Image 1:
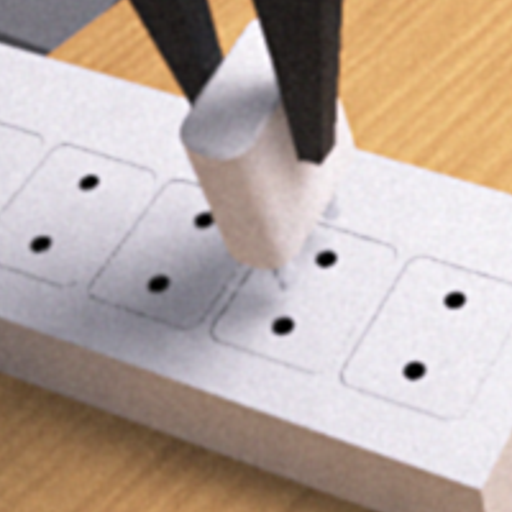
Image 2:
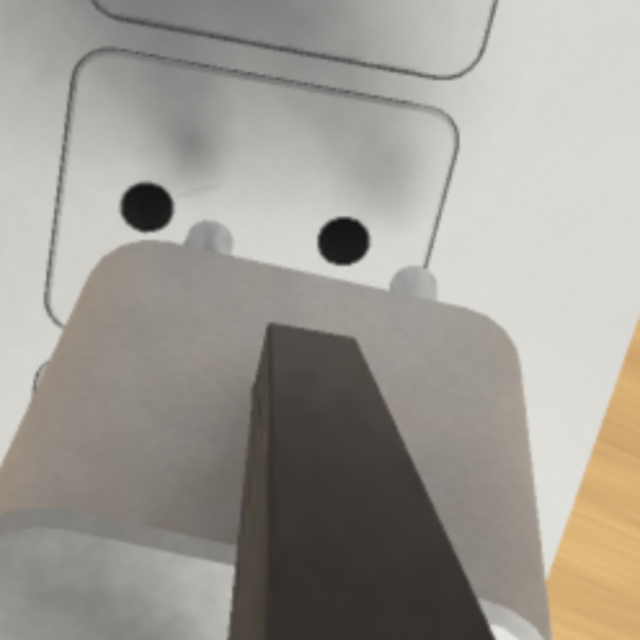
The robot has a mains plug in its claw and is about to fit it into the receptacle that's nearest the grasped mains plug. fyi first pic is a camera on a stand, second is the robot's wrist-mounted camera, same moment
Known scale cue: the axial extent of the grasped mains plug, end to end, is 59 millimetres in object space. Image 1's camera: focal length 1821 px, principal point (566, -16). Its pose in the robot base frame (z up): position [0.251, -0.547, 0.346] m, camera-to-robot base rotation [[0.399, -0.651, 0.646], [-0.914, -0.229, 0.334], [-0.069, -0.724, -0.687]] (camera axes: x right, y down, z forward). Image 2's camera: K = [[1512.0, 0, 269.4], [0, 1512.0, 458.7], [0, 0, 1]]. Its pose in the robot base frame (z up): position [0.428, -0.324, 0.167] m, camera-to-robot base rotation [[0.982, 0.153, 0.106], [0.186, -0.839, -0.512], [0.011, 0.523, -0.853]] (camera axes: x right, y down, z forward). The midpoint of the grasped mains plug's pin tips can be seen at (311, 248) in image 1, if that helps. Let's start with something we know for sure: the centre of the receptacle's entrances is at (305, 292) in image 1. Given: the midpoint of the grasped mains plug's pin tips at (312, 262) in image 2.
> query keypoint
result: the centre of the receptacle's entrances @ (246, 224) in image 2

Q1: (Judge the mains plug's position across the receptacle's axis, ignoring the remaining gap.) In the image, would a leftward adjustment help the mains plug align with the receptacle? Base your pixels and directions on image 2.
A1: Yes

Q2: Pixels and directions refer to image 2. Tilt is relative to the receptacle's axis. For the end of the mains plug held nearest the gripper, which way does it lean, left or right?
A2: left

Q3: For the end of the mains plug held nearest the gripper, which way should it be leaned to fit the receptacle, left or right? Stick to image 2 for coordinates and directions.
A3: right

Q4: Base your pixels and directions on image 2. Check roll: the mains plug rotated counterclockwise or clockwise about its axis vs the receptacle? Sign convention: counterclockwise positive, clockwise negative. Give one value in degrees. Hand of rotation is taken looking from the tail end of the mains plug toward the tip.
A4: -1

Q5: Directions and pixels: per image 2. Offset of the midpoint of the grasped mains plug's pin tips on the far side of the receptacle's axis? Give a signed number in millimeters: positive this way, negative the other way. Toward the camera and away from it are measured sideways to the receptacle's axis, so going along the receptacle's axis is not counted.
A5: 1

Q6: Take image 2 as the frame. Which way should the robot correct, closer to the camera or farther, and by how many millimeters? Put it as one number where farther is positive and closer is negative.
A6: -1 mm
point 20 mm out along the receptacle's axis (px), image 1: (289, 233)
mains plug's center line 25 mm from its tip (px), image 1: (286, 182)
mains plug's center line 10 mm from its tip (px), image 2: (304, 310)
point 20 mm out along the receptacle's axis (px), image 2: (245, 317)
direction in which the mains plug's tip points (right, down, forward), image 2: [0.09, -0.52, 0.85]
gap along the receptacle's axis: 7 mm
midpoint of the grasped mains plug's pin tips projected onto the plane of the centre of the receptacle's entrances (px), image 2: (309, 230)
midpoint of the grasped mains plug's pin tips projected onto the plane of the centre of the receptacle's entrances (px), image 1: (316, 270)

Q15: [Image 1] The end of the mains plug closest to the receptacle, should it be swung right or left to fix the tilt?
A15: It should be swung left.

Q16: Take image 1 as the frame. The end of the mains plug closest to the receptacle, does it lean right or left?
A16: It leans right.
